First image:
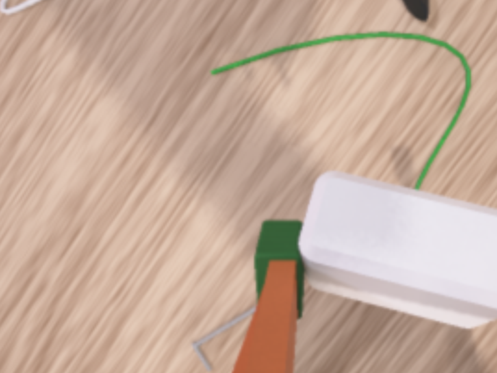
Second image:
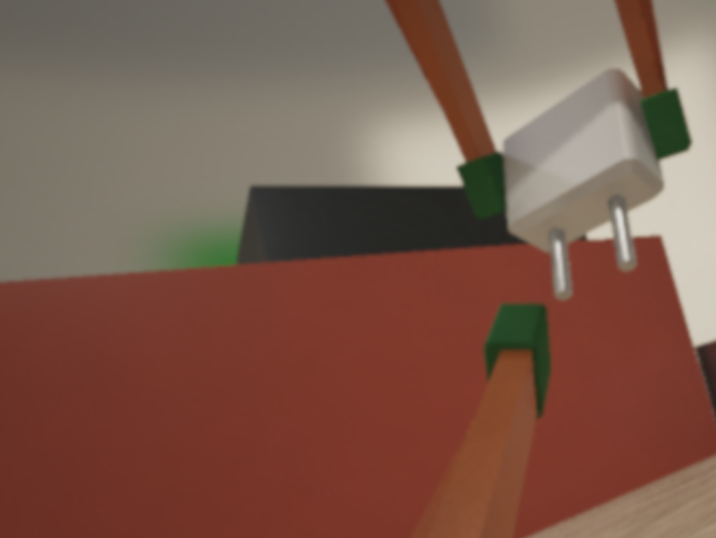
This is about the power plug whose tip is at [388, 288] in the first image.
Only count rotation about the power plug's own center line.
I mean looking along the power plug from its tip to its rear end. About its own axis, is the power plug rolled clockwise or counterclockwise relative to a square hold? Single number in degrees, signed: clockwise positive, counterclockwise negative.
-15
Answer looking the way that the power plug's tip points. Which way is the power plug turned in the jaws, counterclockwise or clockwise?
clockwise
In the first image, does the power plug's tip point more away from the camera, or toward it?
away
